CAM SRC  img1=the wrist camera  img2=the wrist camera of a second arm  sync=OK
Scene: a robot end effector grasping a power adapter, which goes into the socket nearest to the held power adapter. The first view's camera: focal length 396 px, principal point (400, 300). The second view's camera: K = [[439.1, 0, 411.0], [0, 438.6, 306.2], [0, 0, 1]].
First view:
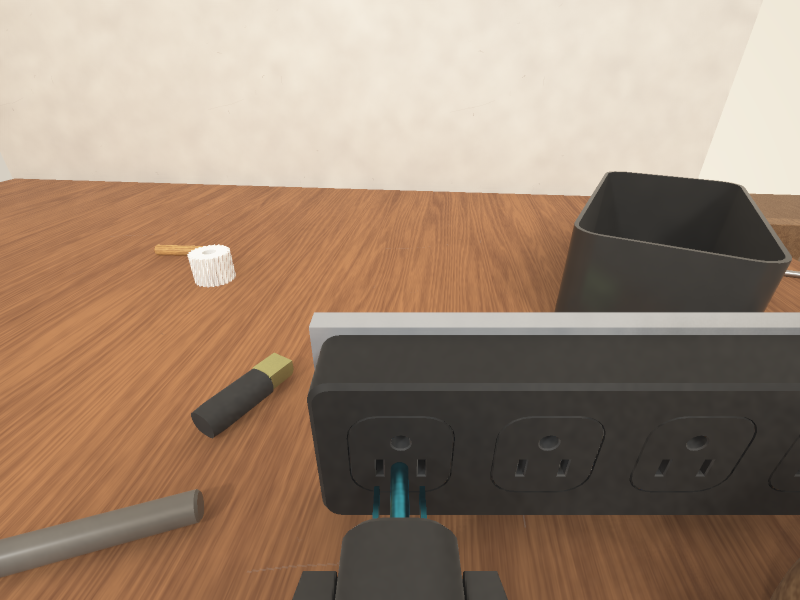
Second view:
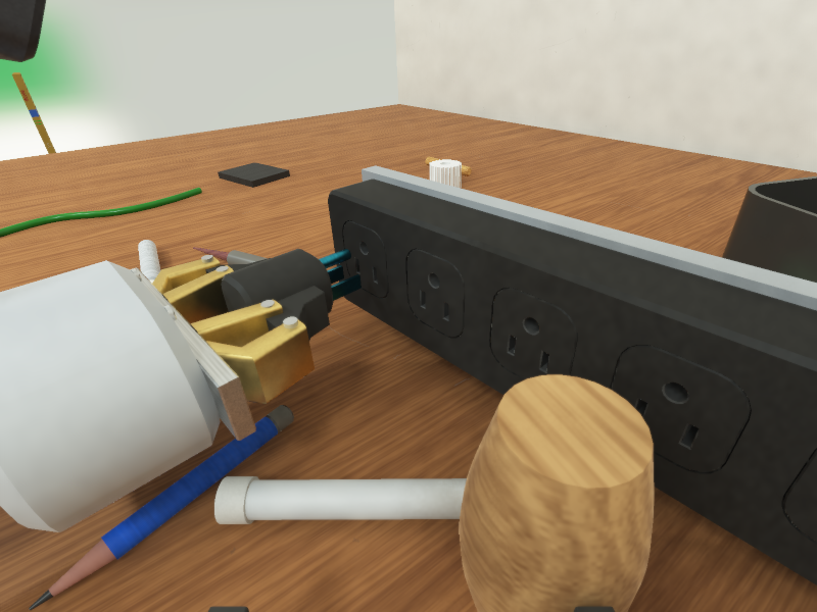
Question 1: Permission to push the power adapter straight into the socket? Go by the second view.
Yes. It's lined up and straight, so guide it straight in.
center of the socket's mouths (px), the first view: (400, 456)
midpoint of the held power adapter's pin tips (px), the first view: (399, 480)
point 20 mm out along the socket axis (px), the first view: (400, 523)
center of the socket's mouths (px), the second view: (364, 260)
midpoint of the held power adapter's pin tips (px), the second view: (350, 265)
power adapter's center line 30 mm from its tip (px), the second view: (289, 291)
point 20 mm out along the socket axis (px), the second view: (327, 275)
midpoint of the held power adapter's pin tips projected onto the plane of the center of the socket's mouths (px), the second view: (364, 259)
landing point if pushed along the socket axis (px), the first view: (399, 456)
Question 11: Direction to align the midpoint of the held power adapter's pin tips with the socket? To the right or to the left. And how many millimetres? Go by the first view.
right, 0.3 mm
